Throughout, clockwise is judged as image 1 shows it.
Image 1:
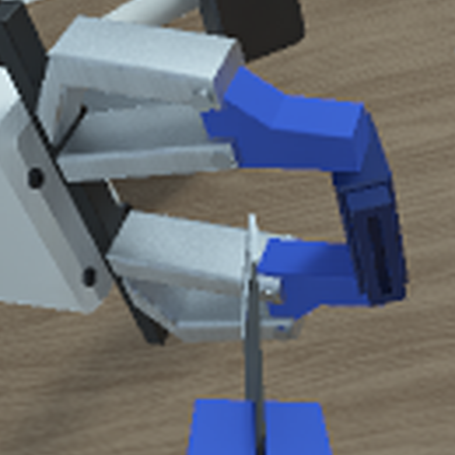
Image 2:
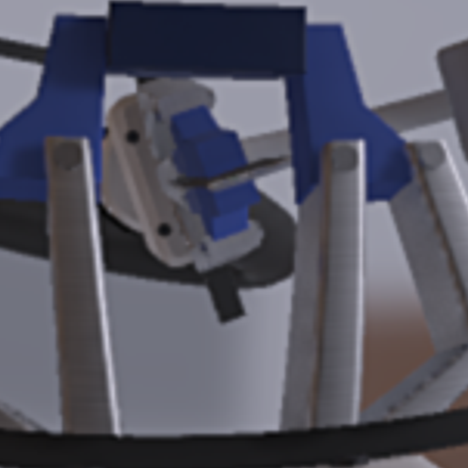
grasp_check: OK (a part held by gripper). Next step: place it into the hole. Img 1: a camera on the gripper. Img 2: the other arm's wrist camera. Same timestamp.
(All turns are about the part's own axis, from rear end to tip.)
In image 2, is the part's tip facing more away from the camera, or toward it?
toward
